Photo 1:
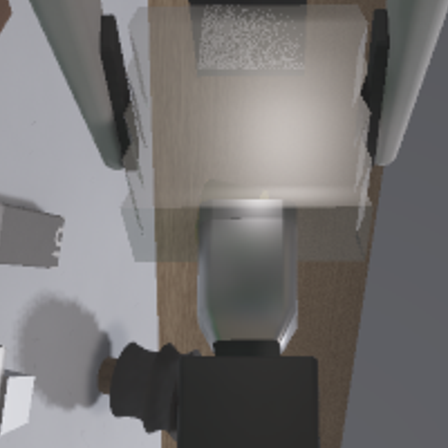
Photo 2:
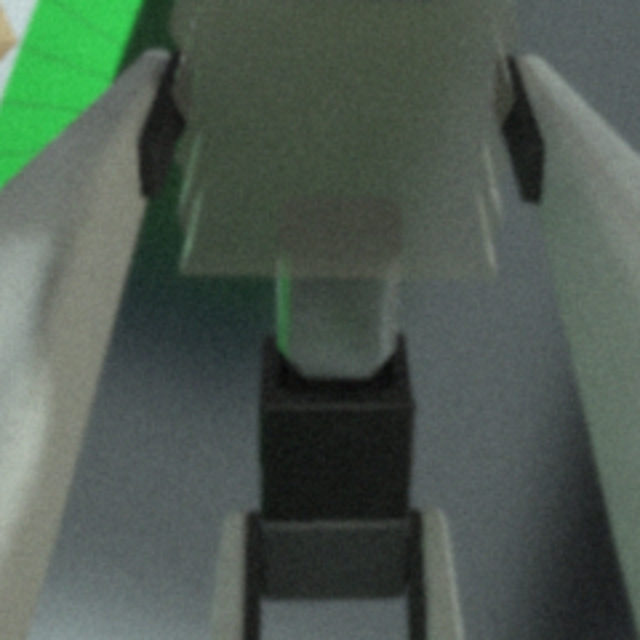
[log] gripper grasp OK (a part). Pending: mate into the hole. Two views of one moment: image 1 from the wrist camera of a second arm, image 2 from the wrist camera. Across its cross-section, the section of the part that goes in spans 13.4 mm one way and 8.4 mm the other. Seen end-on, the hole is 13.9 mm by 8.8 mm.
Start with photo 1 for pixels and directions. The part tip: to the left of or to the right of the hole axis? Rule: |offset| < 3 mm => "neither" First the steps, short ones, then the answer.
Tip at (247, 349), hole at (248, 375)
Gap along the axis ≈ 2.9 mm
Pushed straight in, it lands at (247, 368)
Its miss has a component of 0.7 px to the left
Scale that way ≈ 7.43 px/mm
Offset = 0.7 / 7.43 = 0.1 mm
Final answer: neither
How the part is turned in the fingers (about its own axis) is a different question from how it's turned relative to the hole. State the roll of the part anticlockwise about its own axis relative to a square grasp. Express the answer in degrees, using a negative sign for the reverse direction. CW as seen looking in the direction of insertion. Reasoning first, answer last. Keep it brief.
Across its tip, its midline runs from (213, 349) to (281, 348)
Square in the fingers, that would run from (213, 349) to (281, 348)
So it's rolled about 0°
Final answer: 0
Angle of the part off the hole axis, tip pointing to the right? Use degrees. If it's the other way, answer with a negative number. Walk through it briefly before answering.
Tip at (247, 349)
50 mm back along its center line: (249, 35)
If it were straight, that would be at (246, 36)
The difference has a component of 2.6 px to the right
At about 6.81 px/mm, that's 2.6 / 6.81 = 0.4 mm
Its rear end leans asin(0.4 / 50) = 0° that way
Final answer: 0
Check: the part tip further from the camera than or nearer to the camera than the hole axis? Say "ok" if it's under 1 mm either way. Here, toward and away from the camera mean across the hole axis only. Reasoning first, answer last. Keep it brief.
Photo 1: tip at (247, 349), hole at (248, 375)
Photo 2: tip at (336, 360), hole at (336, 367)
Let g be the gap along the axis, d the offset away from photo 1's camera, and s the offset to the right in photo 1
s ≈ -0.1 mm
In photo 1 it looks 3.5 mm out along the axis: 0.91 g - 0.41 d = 3.5
In photo 2 it looks 0.8 mm out along the axis: 0.76 g + 0.65 d + 0.02 s = 0.8
Solving: g = 2.9 mm, d = -2.1 mm
Final answer: Nearer
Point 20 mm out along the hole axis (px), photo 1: (247, 243)
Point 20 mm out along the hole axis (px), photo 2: (338, 227)
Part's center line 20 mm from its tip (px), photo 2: (340, 217)
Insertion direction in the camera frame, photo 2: [-0.03, 0.90, 0.43]
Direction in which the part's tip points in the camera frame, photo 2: [-0.03, 0.90, 0.44]
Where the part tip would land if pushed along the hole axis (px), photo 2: (336, 380)
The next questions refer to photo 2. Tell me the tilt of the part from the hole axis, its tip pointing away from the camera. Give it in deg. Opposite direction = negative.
0
